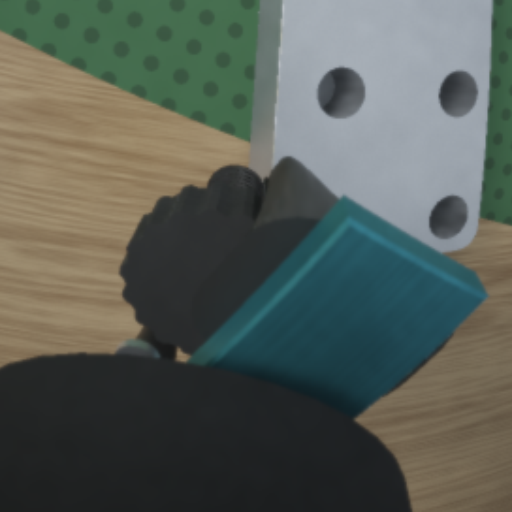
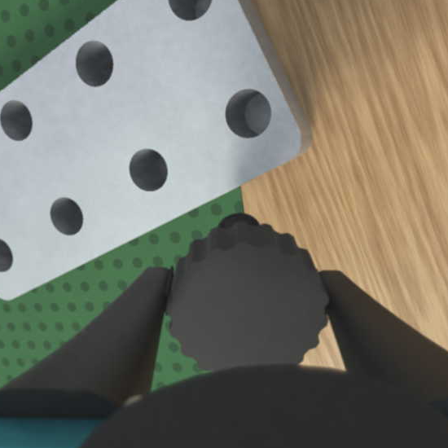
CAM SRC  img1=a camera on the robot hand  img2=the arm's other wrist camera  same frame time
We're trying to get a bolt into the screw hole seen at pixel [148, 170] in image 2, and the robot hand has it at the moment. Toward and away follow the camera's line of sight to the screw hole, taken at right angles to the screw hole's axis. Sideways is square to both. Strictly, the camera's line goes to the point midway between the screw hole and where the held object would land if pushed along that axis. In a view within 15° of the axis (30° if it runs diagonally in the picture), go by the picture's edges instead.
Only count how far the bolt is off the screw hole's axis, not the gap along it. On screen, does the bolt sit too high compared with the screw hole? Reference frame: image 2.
No
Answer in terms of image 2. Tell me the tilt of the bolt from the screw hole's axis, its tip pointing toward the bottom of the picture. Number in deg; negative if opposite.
-16
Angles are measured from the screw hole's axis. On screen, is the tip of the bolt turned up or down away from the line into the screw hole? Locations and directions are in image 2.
up
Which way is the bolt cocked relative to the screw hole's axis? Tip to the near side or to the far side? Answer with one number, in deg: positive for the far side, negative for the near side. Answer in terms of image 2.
+13
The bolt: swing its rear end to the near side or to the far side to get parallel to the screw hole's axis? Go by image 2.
far side
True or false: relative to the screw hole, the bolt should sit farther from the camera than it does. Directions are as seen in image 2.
True
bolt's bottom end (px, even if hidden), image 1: (235, 189)
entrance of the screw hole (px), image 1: (341, 93)
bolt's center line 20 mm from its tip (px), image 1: (228, 223)
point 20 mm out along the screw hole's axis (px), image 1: (369, 98)
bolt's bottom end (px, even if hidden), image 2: (239, 233)
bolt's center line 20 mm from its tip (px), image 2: (242, 260)
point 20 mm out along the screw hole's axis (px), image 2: (120, 176)
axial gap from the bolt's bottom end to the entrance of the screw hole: 14.0 mm
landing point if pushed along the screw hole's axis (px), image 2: (250, 224)
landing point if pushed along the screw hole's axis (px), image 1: (225, 177)
